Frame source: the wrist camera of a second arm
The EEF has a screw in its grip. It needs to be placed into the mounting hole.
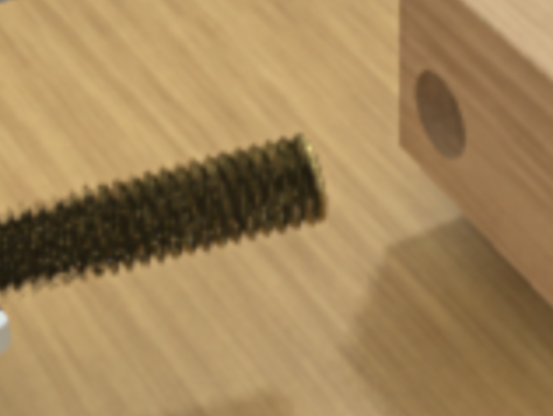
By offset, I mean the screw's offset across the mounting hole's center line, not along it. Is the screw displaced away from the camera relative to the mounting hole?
No
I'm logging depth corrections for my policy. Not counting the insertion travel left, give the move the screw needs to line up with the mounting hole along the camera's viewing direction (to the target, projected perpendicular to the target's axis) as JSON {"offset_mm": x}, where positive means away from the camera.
{"offset_mm": 5.8}
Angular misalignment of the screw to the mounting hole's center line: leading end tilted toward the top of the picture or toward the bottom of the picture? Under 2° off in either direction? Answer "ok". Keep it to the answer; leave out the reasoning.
down
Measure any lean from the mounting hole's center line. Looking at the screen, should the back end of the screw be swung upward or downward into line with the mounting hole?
downward
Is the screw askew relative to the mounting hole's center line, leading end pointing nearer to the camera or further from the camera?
nearer
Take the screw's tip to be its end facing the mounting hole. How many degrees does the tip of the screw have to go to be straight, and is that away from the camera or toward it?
8°, away from the camera
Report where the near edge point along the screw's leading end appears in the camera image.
(322, 173)
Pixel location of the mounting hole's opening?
(439, 115)
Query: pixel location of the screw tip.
(313, 177)
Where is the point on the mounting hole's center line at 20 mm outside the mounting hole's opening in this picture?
(339, 153)
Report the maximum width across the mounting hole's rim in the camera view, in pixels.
95 px
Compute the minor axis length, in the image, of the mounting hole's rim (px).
41 px
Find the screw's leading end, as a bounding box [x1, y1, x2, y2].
[299, 134, 327, 219]
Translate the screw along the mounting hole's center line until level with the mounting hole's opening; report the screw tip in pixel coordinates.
(458, 122)
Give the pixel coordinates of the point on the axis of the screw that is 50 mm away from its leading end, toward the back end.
(15, 252)
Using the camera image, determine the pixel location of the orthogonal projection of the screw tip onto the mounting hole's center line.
(297, 169)
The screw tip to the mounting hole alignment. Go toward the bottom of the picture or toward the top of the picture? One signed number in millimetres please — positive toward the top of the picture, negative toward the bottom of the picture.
2.3
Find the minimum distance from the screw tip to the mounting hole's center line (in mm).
6.2 mm
